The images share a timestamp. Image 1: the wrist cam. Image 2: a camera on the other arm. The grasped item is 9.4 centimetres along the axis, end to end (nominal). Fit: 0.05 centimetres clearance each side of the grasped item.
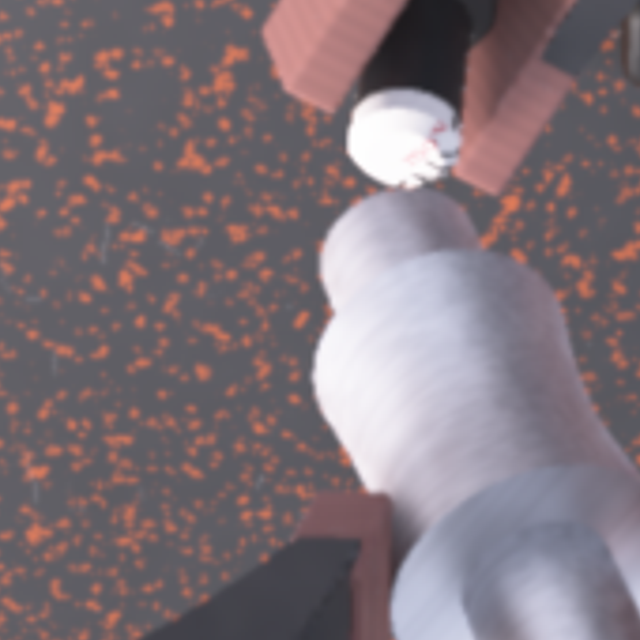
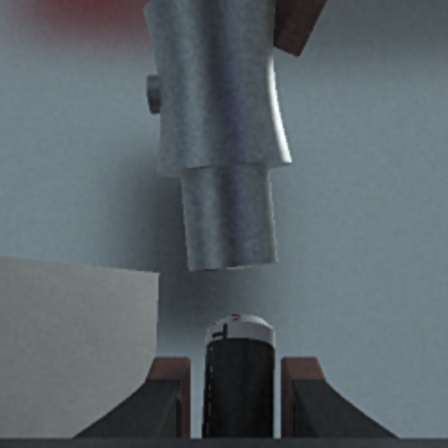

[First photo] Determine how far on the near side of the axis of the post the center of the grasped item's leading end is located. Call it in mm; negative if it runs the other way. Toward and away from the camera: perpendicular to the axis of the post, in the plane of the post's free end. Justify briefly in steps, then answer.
The first photo: leading end at (397, 252), post at (402, 159)
The second photo: leading end at (233, 267), post at (241, 322)
Let g be the gap along the axis, d the offset away from the first photo's camera, and s the offset to the right in the first photo
s ≈ 0.8 mm
In the first photo it looks 9.9 mm out along the axis: 0.75 g + 0.66 d = 9.9
In the second photo it looks 10.1 mm out along the axis: 0.95 g - 0.28 d + 0.16 s = 10.1
Solving: g = 11.2 mm, d = 2.3 mm
Answer: -2.3
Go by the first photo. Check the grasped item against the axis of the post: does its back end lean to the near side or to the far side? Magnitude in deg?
Near side, 18°
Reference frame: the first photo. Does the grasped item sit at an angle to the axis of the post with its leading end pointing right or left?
Left
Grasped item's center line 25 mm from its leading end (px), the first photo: (459, 397)
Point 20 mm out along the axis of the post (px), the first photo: (383, 304)
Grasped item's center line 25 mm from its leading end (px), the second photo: (221, 135)
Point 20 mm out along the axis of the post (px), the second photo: (244, 221)
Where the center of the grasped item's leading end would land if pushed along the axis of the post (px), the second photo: (231, 324)
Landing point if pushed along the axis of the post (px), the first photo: (407, 174)
